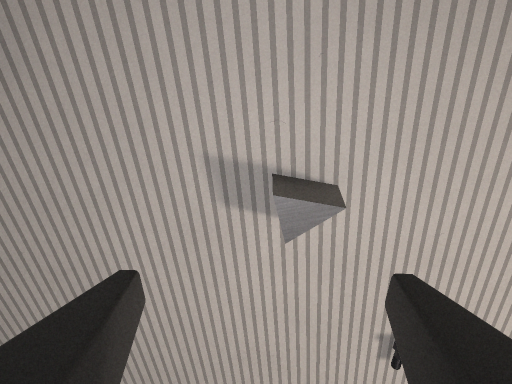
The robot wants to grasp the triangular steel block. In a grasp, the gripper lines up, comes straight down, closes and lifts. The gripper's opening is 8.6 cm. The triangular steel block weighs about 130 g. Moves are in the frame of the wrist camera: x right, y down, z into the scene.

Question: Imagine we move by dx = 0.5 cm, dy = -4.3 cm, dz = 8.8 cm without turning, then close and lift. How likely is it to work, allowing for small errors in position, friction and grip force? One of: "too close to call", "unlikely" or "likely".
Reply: too close to call
